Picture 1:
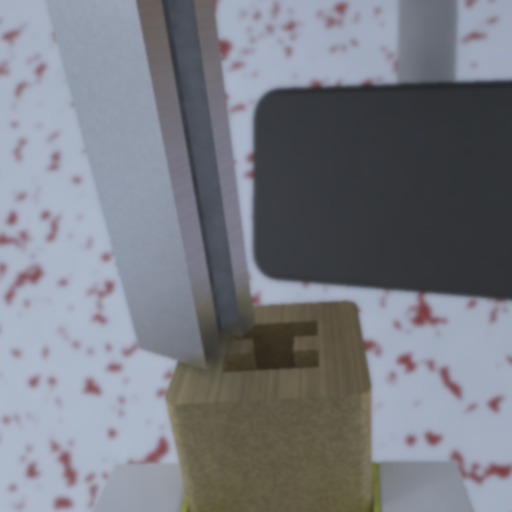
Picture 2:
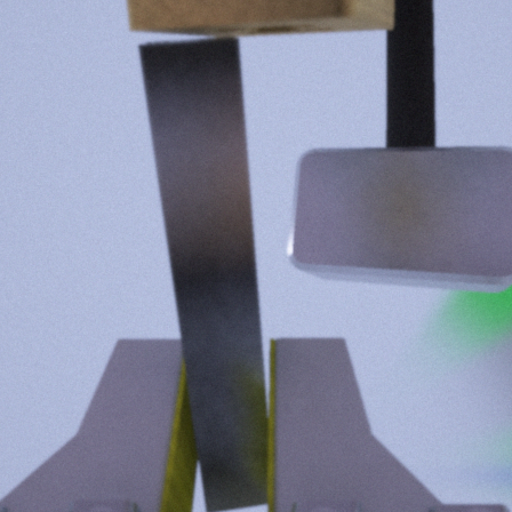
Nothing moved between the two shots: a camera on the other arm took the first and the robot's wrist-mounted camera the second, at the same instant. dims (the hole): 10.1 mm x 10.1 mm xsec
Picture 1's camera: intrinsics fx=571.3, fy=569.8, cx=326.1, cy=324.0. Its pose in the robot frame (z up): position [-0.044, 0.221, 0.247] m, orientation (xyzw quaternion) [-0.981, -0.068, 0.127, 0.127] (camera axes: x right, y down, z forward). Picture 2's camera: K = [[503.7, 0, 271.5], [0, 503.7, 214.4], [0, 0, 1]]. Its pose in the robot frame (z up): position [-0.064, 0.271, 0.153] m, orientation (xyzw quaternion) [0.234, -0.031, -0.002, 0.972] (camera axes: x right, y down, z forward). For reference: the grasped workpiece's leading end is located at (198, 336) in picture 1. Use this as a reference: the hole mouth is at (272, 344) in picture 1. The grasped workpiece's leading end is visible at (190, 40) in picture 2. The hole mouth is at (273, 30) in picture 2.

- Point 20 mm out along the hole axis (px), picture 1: (254, 163)
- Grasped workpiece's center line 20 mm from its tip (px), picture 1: (164, 161)
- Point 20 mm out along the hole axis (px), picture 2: (278, 225)
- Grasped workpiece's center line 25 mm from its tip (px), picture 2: (214, 262)
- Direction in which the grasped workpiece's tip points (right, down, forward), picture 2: [-0.06, -0.93, -0.36]
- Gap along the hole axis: 1 mm
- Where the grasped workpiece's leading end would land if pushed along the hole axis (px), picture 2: (189, 33)
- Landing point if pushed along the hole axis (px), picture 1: (199, 341)

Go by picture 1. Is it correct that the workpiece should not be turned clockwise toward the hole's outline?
Yes

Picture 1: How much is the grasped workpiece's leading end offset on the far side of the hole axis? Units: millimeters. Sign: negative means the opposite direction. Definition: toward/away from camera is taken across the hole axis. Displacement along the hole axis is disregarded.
3

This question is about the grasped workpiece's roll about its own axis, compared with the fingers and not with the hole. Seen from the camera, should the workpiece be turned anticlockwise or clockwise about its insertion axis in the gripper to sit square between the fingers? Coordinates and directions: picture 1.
Anticlockwise

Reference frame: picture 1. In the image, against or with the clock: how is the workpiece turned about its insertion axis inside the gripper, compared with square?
with the clock

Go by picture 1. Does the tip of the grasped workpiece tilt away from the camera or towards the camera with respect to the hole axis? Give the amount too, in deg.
4.3° away

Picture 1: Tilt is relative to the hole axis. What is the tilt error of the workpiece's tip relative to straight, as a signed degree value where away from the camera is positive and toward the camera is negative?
+4.3°

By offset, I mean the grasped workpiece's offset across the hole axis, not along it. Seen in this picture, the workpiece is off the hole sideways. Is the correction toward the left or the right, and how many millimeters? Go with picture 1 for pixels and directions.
Toward the right, 8 mm

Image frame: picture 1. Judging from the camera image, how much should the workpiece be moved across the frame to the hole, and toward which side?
8 mm toward the right
